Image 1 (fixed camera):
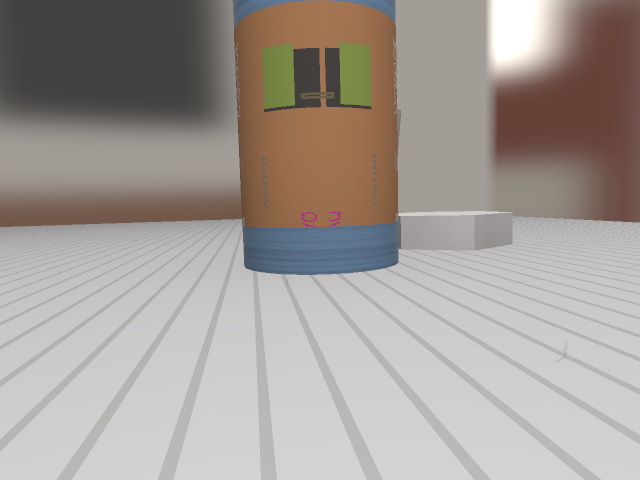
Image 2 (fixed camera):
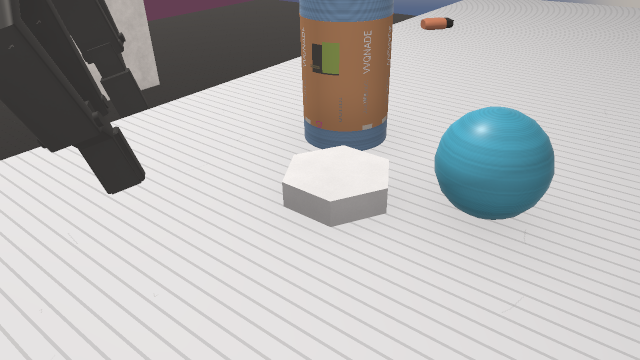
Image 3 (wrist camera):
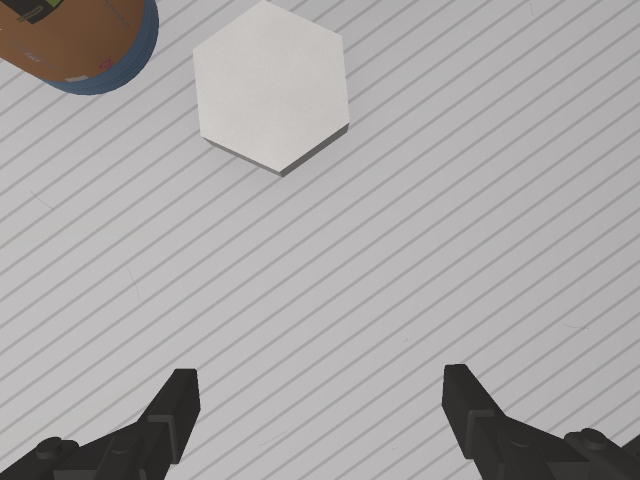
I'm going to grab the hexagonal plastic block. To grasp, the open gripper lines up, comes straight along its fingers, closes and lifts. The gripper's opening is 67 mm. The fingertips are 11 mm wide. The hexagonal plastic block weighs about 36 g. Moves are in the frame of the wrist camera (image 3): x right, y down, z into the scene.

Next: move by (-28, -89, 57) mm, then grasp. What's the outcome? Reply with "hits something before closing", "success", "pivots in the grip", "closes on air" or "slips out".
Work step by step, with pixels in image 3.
Open fingertips: (169, 123) and (334, 121)
Their height above the table: -3 mm
Way in: a finger hits the hexagonal plastic block at (337, 130).
Answer: hits something before closing
